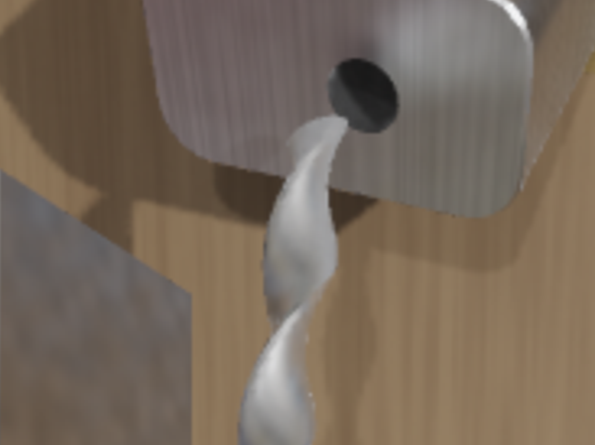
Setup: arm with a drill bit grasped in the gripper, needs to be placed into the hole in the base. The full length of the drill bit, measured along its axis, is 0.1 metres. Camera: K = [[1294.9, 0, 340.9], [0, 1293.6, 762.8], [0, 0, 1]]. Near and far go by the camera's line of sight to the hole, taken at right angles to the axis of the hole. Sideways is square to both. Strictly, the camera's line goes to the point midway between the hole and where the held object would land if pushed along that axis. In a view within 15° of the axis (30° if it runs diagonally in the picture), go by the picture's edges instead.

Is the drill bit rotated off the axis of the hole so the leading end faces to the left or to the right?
left
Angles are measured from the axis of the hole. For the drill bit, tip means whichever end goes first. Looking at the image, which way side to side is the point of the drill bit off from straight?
Left
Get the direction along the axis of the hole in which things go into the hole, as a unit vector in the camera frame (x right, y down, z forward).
[0.38, -0.80, 0.47]
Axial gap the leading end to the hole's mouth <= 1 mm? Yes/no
no
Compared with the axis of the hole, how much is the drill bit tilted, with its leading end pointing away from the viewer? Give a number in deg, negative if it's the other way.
-6.2
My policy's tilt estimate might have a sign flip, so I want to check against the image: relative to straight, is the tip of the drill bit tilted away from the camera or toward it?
The tip is tilted toward the camera.
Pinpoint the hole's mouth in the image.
(363, 97)
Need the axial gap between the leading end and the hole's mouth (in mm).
7.8
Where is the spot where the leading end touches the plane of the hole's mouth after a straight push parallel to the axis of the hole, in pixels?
(341, 98)
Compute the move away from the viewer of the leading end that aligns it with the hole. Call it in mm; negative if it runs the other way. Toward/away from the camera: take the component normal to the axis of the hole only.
-2.3
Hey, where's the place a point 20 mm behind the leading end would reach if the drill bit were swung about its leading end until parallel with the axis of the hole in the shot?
(252, 231)
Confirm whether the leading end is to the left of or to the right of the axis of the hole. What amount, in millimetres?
2.1 mm left
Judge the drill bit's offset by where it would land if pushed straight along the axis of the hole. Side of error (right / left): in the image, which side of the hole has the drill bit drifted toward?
Left
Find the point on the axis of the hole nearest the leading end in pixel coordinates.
(339, 132)
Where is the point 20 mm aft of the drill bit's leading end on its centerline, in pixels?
(298, 271)
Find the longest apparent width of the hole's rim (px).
81
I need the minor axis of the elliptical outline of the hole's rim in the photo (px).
64
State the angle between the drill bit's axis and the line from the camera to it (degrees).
49.7
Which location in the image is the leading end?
(317, 133)
